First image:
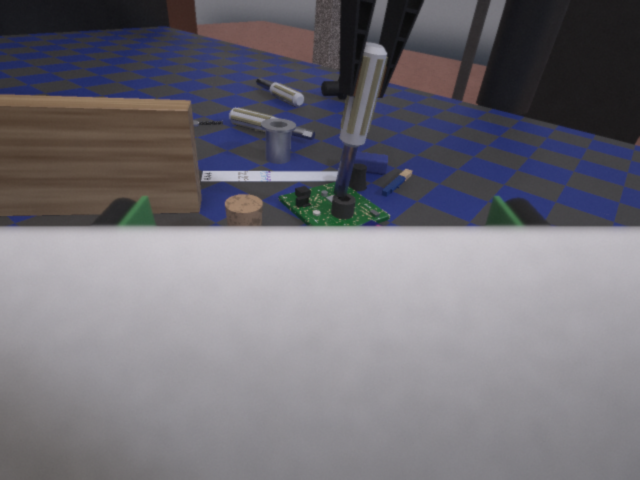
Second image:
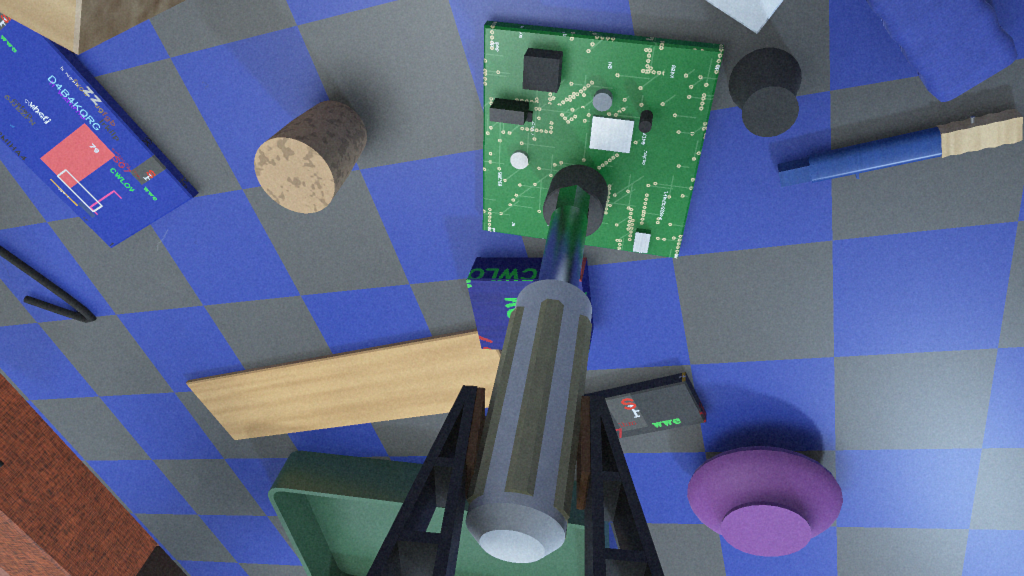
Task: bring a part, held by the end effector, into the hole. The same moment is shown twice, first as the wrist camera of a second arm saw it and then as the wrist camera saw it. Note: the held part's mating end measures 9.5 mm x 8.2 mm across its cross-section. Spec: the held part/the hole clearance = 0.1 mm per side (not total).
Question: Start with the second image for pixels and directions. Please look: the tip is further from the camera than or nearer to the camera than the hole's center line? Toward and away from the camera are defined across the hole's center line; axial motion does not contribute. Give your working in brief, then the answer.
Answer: The second image: tip at [573, 197], hole at [572, 213]
The first image: tip at [339, 194], hole at [344, 198]
Let g be the gap along the axis, d the offset away from the second image's camera, and s the offset to the right in the second image
s ≈ -1.0 mm
In the second image it looks -4.0 mm out along the axis: 0.53 g + 0.85 d = -4.0
In the first image it looks 2.2 mm out along the axis: 0.88 g - 0.4 d + 0.26 s = 2.2
Solving: g = 0.5 mm, d = -5.0 mm
Answer: Nearer

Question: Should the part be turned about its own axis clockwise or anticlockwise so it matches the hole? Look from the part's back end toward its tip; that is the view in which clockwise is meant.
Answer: Anticlockwise

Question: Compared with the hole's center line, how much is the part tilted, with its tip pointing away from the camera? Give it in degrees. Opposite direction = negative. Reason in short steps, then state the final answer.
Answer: Tip at [573, 197]
50 mm back along its center line: [549, 333]
If it were straight, that would be at [539, 317]
The difference has a component of 13.4 px further from the camera
At about 3.51 px/mm, that's 13.4 / 3.51 = 3.8 mm
Its back end leans asin(3.8 / 50) = 4° that way, so its tip points nearer to the camera
Answer: -4

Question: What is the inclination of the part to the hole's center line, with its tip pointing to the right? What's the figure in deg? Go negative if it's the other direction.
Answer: -3

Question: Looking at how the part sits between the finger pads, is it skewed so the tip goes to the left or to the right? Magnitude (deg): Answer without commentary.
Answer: 5° right
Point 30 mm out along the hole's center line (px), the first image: [349, 158]
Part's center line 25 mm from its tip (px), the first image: [346, 163]
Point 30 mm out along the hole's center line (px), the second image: [554, 279]
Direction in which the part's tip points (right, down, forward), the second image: [0.17, -0.68, 0.72]
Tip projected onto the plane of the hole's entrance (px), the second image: [573, 197]
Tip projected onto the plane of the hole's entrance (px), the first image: [339, 195]
